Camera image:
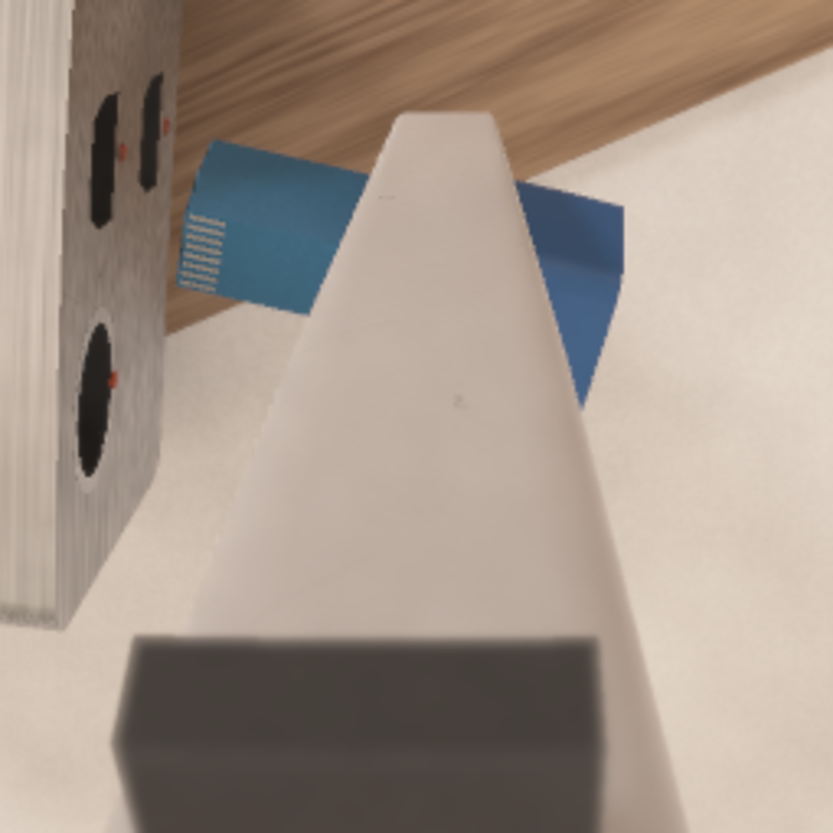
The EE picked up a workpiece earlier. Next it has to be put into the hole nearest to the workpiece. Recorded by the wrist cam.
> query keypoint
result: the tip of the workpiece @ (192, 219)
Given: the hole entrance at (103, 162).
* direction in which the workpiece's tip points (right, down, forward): [-0.97, -0.22, -0.06]
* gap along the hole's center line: 9.9 mm
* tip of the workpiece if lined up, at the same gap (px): (200, 170)
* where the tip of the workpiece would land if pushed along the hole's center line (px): (94, 211)

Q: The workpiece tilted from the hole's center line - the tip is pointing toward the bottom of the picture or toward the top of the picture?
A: up

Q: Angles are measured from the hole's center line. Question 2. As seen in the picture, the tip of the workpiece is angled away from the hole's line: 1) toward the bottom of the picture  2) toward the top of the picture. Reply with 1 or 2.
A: 2

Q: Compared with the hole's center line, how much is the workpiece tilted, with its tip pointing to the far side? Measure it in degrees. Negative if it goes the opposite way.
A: -2

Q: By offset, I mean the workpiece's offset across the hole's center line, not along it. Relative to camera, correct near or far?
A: Far

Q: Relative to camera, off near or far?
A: Near

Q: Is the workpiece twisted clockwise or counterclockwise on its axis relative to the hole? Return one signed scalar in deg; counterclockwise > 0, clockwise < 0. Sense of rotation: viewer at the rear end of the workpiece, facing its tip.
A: 23

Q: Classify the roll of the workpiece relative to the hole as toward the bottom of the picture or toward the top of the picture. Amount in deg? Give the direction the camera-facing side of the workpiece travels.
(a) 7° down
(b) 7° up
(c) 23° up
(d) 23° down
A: d
